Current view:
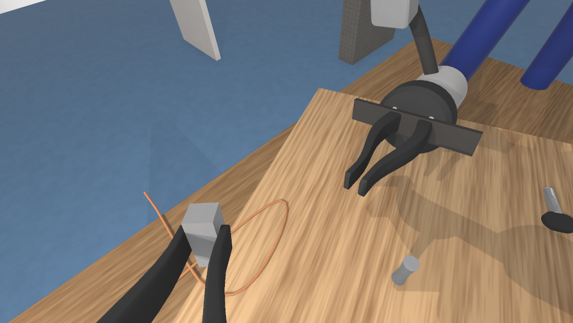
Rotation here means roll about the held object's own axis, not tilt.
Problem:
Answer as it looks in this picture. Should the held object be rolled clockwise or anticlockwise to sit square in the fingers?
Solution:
clockwise
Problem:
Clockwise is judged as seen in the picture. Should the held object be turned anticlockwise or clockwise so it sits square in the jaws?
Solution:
clockwise
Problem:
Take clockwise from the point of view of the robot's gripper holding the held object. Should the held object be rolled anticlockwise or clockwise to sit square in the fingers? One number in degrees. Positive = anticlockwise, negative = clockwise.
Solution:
-4
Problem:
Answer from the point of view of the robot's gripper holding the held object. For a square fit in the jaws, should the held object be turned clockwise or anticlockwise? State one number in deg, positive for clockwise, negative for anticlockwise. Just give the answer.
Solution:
4
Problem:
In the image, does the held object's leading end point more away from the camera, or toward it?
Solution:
away
